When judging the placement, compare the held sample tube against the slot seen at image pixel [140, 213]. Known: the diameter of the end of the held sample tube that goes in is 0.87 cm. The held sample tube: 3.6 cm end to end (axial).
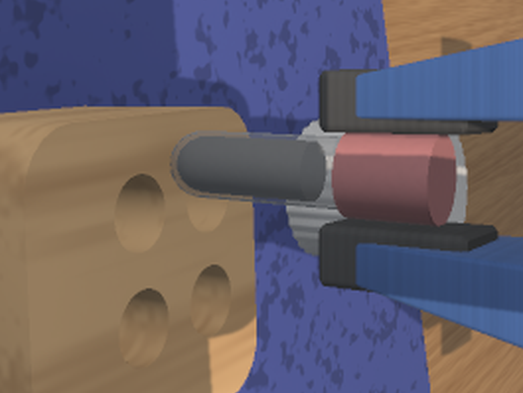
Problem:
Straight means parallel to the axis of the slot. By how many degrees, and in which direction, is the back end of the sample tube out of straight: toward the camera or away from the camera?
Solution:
2.8°, away from the camera
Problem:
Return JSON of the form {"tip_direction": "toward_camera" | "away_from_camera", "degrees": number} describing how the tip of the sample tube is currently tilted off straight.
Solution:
{"tip_direction": "toward_camera", "degrees": 2.8}
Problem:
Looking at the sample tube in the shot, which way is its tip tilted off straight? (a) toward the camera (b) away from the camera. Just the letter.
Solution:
a
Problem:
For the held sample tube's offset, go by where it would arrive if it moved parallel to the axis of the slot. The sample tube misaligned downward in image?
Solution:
No
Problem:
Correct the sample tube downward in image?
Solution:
Yes
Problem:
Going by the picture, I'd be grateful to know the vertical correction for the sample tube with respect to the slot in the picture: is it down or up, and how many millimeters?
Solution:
Down, 6.9 mm
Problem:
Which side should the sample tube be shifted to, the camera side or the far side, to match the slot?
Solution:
The camera side, 5.1 mm.
